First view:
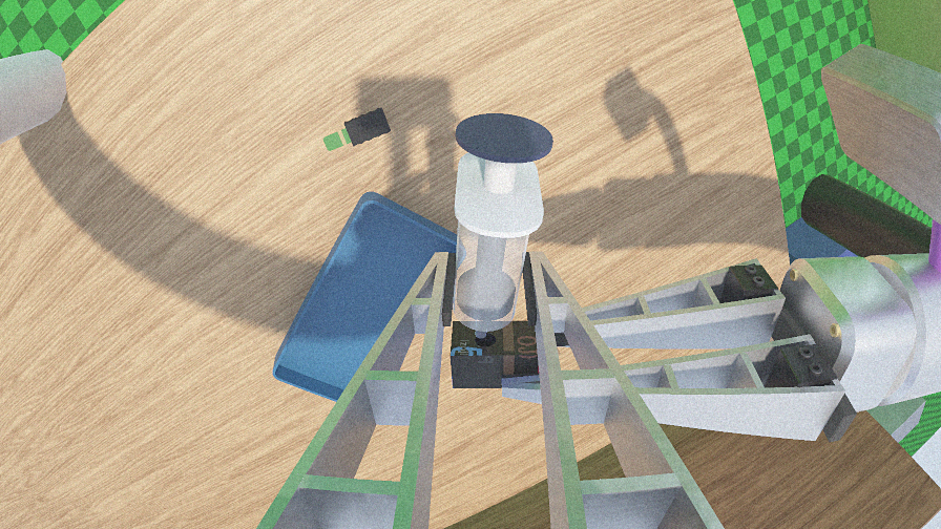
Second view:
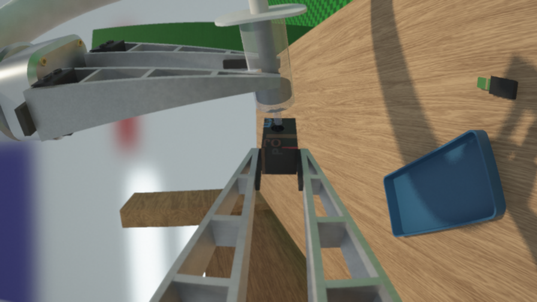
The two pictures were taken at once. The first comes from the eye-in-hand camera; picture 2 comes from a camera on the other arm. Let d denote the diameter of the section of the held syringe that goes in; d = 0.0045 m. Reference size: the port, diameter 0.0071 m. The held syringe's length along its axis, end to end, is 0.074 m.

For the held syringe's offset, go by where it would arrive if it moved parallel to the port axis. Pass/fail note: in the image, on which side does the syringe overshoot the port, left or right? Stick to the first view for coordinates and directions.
Left
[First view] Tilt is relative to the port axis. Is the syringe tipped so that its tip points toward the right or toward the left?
Its tip points toward the left.
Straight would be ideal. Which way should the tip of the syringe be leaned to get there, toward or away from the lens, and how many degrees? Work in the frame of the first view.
Toward the lens, 8°
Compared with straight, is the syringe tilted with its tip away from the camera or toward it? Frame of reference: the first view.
It's tilted with its tip away from the camera.
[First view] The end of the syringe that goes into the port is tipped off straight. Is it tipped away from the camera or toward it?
away
